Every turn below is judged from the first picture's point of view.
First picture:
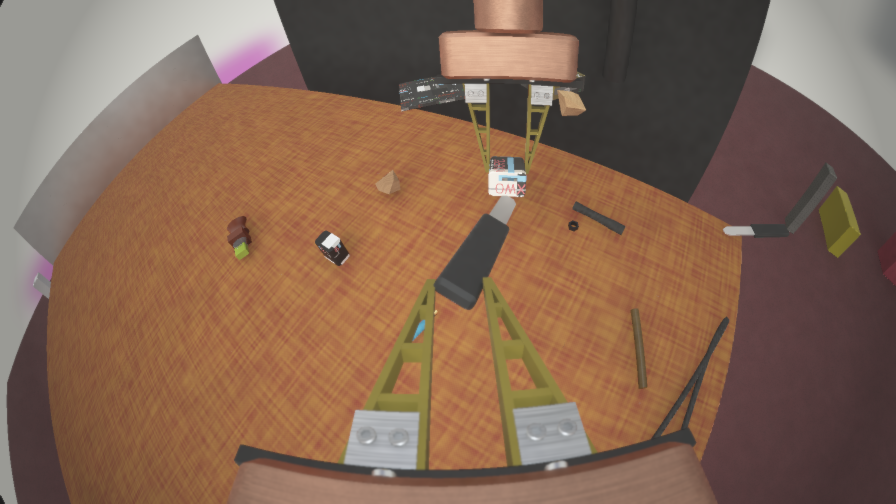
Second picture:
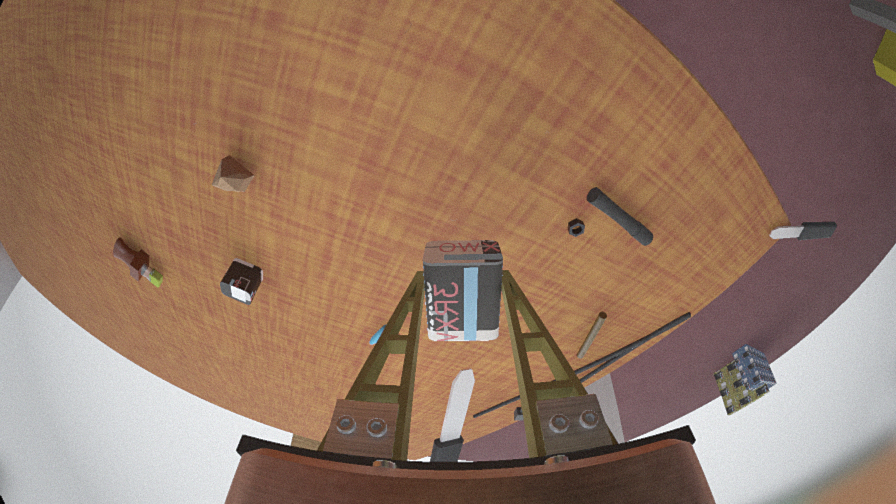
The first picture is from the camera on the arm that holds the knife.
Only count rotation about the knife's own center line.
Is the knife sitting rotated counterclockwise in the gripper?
no
